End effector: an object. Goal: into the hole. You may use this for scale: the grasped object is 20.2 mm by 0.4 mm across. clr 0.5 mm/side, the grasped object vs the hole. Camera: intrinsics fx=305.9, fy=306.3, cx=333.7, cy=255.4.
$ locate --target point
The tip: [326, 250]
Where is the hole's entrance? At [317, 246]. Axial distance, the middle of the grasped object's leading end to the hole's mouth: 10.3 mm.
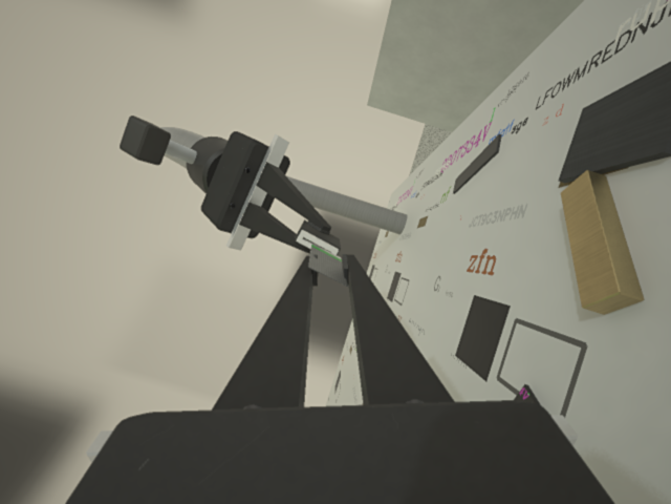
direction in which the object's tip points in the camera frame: [-0.04, -0.24, 0.97]
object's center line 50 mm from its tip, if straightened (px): [326, 278]
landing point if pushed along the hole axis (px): [326, 246]
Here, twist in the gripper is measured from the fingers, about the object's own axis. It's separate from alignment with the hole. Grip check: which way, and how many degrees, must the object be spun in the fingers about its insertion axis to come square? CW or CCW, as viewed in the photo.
CCW 29.6°
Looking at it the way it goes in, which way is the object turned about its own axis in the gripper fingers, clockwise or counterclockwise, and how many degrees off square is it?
29.6° clockwise
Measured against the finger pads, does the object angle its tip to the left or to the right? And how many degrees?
left, 1.4 degrees
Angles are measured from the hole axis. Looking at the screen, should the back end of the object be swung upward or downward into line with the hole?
downward
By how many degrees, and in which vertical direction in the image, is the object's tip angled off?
1.9° down
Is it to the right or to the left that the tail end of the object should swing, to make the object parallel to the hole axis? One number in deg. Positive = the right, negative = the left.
-1.1
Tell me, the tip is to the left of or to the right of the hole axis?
right
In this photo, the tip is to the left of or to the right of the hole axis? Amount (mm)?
right, 5.8 mm
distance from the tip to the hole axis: 5.8 mm
